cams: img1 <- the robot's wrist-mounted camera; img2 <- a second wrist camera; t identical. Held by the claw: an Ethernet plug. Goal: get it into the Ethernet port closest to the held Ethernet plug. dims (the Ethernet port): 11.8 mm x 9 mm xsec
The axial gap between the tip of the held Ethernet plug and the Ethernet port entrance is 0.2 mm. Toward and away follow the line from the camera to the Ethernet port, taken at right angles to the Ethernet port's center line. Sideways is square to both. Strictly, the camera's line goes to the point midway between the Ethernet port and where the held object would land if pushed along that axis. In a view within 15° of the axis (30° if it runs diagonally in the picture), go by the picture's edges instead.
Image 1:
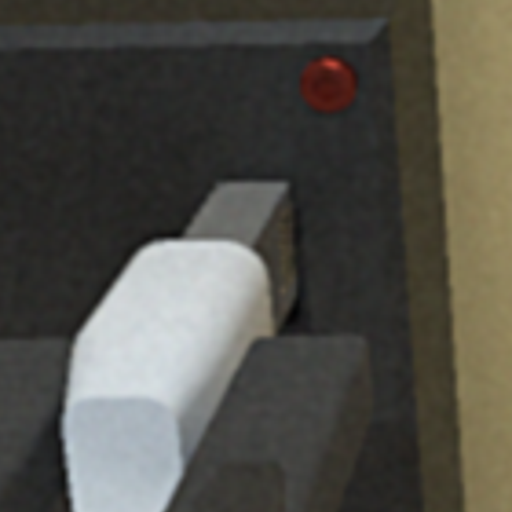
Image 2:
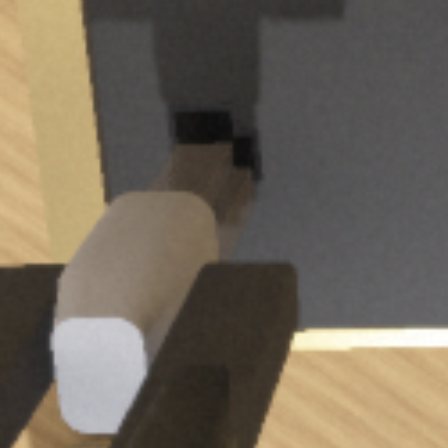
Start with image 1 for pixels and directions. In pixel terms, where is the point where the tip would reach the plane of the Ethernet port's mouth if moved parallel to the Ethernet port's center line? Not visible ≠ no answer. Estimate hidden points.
(259, 235)
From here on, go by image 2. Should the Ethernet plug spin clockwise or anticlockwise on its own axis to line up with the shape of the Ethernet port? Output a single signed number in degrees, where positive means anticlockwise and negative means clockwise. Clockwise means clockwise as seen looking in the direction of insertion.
0
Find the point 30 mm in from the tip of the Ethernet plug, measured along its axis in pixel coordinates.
(112, 357)
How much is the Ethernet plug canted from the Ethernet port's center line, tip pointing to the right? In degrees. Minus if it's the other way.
0
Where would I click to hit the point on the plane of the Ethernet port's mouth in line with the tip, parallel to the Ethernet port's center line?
(209, 185)
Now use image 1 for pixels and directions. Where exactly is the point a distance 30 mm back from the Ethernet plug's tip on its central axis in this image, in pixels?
(138, 445)
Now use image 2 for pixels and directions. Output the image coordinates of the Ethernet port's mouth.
(207, 156)
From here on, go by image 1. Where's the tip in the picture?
(259, 236)
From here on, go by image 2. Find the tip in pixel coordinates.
(208, 186)
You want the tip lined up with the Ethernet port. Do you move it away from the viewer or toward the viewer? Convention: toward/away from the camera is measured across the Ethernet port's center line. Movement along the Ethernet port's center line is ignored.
Toward
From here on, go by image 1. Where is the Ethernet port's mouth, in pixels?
(262, 272)
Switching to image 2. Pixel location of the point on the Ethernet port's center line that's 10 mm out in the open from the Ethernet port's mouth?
(179, 202)
